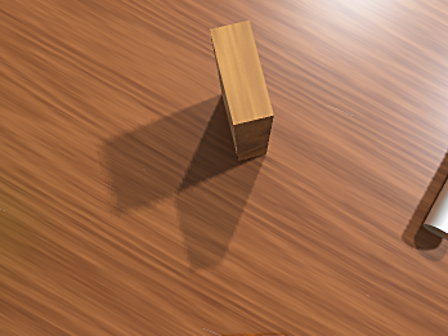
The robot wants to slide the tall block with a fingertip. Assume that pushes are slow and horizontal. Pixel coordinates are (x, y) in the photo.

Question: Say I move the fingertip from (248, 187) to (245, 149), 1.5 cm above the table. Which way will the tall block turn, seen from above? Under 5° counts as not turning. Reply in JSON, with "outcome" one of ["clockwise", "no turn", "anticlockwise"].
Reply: {"outcome": "no turn"}
